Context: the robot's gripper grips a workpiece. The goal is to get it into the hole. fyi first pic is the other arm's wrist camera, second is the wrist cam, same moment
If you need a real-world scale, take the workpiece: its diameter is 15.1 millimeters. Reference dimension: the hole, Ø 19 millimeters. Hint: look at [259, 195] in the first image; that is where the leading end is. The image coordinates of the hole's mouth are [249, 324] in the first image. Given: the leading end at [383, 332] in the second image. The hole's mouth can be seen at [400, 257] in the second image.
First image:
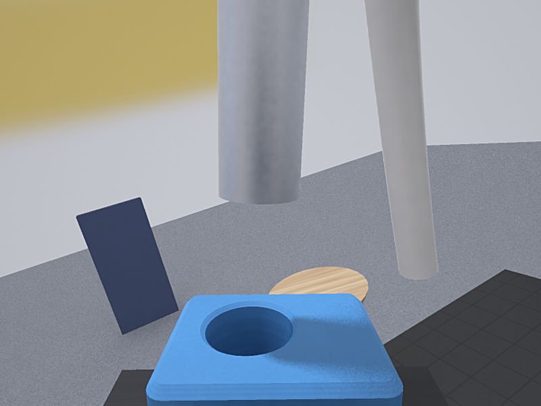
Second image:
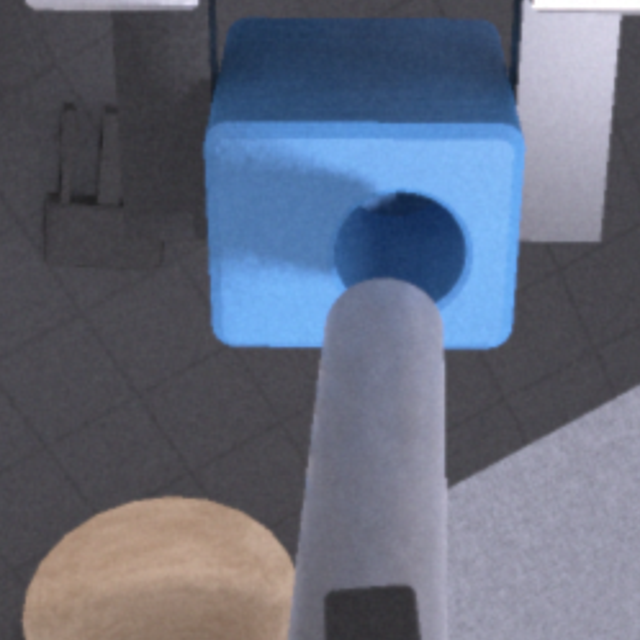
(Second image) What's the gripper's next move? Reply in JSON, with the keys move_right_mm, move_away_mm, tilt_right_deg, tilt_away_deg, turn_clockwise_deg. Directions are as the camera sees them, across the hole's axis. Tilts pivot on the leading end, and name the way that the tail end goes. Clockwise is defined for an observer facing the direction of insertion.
{"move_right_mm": 2.7, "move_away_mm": 3.3, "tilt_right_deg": 2, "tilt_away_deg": 0, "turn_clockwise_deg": 0}
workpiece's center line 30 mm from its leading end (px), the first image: [263, 19]
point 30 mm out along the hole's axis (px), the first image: [245, 188]
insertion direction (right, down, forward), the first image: [0.01, 0.97, 0.24]
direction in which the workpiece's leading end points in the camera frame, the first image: [-0.03, 0.97, 0.24]
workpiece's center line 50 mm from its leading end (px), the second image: [371, 566]
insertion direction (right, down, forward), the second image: [0.01, -0.57, 0.82]
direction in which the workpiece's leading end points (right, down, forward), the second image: [0.05, -0.57, 0.82]
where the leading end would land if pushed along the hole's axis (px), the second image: [380, 236]
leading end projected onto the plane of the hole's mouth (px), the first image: [262, 333]

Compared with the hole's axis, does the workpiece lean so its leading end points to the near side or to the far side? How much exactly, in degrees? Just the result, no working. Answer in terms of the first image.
near side, 0.3°
